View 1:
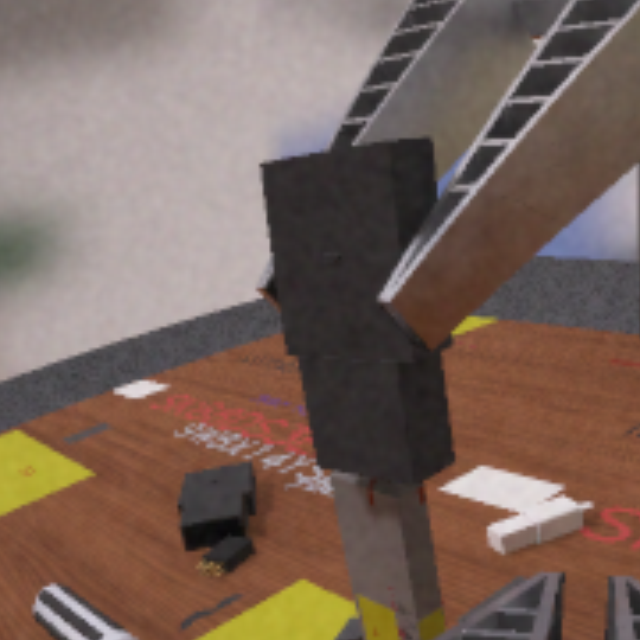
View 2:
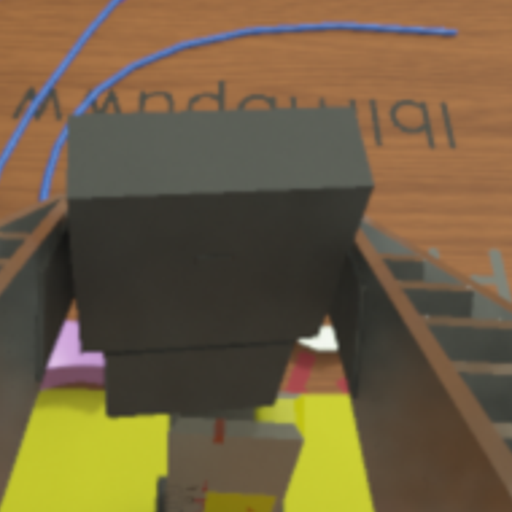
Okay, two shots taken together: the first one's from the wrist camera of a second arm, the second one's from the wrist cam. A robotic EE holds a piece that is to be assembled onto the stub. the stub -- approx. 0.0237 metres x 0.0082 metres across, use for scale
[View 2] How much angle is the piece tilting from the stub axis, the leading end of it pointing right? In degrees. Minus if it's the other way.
-2

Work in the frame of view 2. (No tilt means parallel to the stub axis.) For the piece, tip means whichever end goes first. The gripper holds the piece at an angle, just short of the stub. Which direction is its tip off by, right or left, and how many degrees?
Left, 2 degrees

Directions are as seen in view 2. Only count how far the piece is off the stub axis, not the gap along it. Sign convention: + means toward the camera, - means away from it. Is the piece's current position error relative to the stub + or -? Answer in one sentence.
The error is -.

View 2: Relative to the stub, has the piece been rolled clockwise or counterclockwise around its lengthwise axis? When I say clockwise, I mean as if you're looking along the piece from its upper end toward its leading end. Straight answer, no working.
counterclockwise

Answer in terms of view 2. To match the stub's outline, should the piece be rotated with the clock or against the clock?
with

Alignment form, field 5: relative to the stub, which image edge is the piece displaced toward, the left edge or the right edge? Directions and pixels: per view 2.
Left edge

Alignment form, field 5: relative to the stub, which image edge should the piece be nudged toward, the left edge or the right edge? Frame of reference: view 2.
Right edge

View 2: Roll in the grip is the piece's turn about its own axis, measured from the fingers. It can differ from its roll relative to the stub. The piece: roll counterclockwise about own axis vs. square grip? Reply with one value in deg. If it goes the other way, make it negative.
8
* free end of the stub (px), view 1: [373, 471]
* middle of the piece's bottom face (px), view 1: [384, 465]
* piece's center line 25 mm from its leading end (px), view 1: [366, 347]
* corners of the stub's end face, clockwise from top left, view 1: [339, 465], [353, 459], [410, 477], [395, 484]
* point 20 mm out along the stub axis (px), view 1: [360, 383]
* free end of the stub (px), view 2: [237, 408]
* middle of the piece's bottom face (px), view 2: [189, 375]
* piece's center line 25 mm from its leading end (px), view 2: [198, 306]
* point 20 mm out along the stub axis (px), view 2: [246, 358]
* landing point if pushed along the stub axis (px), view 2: [188, 386]
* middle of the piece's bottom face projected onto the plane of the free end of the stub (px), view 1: [387, 485]
